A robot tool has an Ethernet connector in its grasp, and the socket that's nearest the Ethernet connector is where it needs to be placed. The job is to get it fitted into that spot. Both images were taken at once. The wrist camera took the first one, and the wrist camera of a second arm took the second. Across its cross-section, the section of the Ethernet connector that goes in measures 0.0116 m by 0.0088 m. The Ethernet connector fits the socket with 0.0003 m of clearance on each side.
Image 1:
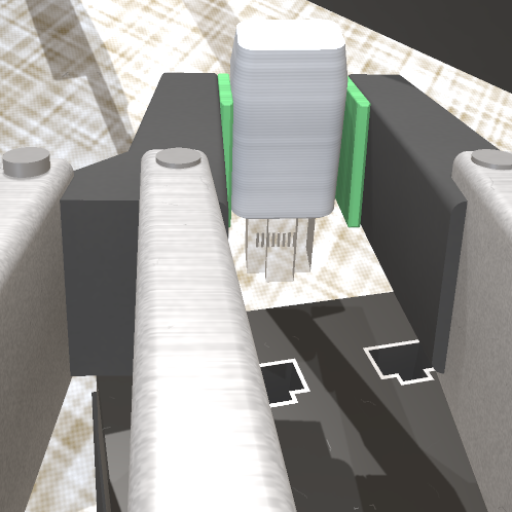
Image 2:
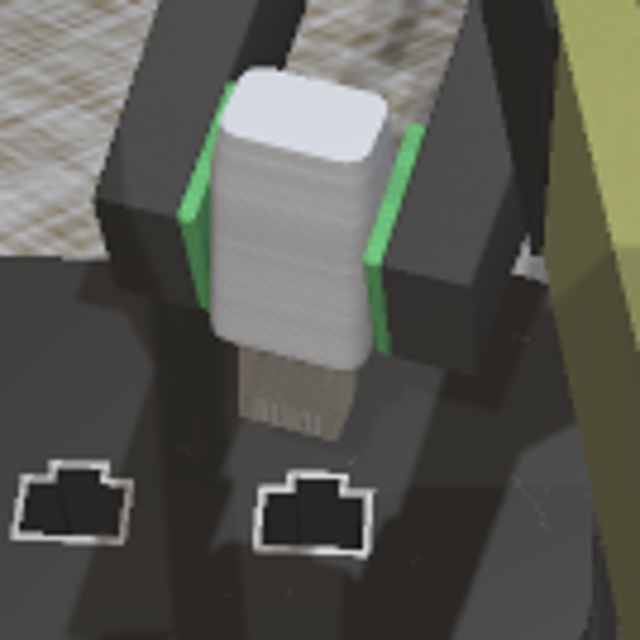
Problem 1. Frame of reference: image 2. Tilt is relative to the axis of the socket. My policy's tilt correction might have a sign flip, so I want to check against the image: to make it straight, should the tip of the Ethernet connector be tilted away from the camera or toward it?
The tip should be tilted away from the camera.
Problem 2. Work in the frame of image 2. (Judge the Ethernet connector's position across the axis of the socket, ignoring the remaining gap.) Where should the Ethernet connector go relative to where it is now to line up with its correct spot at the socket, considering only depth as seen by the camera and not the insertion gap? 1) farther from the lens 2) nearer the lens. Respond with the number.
1
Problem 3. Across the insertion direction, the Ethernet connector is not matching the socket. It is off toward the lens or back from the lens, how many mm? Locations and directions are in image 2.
Toward the lens, 2.0 mm.
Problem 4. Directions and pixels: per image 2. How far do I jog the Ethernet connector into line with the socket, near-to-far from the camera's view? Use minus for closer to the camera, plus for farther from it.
+2.0 mm
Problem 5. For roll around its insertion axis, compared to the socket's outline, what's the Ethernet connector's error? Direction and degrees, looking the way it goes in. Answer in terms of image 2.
Clockwise 13°
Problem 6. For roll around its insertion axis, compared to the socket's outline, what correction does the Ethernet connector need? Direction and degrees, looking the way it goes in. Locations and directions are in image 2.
Counterclockwise 13°
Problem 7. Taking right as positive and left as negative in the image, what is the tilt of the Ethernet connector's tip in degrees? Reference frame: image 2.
-6°
